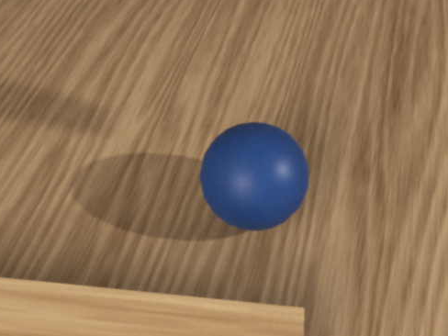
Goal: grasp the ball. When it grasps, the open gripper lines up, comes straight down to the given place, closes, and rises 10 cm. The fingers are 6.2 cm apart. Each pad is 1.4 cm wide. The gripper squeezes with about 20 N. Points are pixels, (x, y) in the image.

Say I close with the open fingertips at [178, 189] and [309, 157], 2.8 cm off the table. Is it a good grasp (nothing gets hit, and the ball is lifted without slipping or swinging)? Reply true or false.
true
